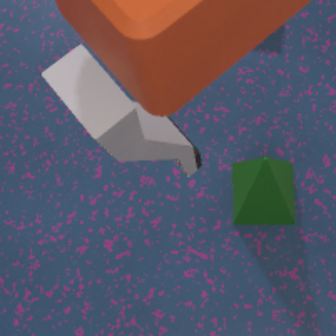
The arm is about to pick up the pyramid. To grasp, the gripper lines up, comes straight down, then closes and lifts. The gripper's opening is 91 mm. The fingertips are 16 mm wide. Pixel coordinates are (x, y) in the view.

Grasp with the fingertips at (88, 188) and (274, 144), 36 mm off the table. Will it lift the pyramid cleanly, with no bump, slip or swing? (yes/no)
no
